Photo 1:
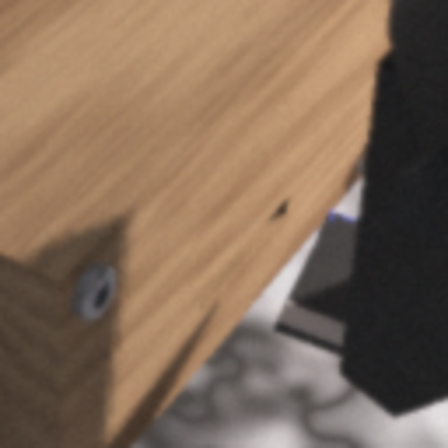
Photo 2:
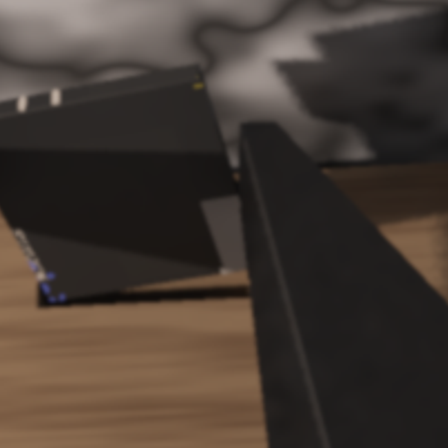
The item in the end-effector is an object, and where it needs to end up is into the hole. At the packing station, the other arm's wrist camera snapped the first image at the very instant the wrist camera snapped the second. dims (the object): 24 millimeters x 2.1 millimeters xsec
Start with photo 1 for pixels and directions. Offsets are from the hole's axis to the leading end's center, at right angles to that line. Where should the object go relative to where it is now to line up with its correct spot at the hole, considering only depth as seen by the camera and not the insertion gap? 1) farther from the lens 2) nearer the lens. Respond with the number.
1
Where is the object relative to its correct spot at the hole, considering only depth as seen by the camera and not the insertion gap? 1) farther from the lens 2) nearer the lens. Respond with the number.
2
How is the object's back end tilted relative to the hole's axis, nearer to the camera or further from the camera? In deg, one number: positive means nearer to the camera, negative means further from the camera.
-11
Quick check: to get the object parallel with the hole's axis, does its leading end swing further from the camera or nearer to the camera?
further
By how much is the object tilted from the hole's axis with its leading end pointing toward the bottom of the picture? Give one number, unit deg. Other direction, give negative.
3
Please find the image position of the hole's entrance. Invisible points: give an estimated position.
x=245, y=252
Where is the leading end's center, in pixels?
x=302, y=268
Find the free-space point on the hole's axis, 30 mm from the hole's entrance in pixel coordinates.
x=432, y=337
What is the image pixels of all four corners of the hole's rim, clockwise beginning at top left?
x=289, y=195, x=286, y=213, x=199, y=312, x=201, y=294
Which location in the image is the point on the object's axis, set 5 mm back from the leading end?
x=335, y=281
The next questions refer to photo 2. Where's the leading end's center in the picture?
x=154, y=277
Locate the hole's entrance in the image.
x=142, y=289
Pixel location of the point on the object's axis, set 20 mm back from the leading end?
x=107, y=170
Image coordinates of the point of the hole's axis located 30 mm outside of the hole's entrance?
x=123, y=151
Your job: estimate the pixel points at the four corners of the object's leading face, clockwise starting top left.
x=51, y=286, x=259, y=252, x=261, y=269, x=51, y=302
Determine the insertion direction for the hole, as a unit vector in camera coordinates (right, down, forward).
[0.09, 0.61, 0.79]
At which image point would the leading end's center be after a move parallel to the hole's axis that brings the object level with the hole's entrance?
x=159, y=316
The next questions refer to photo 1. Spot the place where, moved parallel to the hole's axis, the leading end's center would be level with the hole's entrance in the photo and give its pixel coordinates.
x=241, y=240
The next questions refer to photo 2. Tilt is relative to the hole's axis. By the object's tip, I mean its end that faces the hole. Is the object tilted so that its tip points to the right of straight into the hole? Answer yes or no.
yes
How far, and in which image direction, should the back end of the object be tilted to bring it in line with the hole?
10° to the right
